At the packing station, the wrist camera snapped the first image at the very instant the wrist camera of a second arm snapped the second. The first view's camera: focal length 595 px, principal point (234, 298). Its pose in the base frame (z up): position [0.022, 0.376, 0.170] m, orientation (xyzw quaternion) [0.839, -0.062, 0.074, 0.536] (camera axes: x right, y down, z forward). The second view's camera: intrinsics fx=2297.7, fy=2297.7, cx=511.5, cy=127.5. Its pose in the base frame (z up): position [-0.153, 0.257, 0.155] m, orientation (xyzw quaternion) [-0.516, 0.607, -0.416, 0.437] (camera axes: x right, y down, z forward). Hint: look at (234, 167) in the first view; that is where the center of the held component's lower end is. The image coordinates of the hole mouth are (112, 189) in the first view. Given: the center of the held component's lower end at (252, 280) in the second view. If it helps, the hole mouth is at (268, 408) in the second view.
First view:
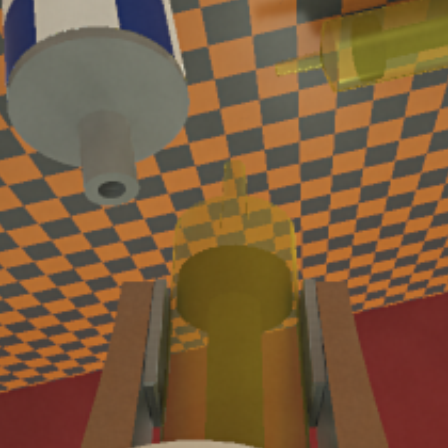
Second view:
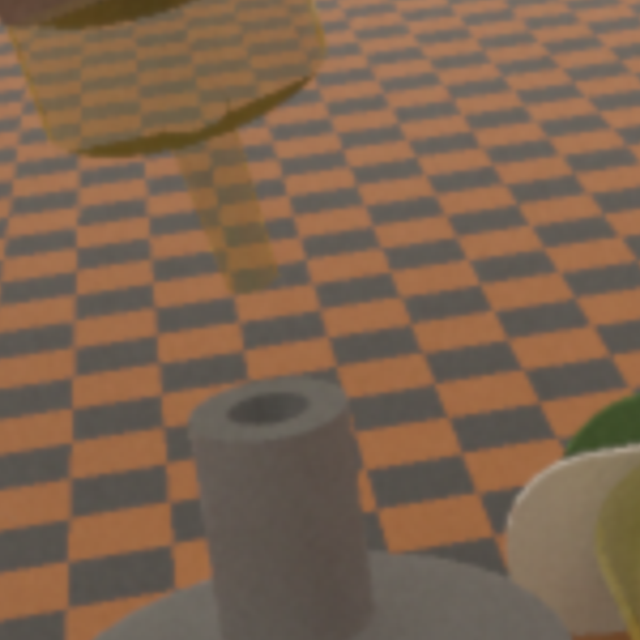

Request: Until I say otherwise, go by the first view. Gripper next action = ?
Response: Tilt the held component's rear end 11° right and 9° away from the camera, pivoting on its tip. Shift the held component 27 mm left and 2 mm away from the camera. Then push it straight in.
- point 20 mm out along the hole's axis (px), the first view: (122, 269)
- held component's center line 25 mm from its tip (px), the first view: (234, 259)
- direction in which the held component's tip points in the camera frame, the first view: [0.00, -0.84, 0.55]
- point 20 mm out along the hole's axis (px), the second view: (232, 151)
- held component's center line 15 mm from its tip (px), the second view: (201, 128)
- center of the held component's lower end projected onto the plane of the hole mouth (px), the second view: (254, 290)
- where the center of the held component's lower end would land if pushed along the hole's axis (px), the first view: (233, 163)
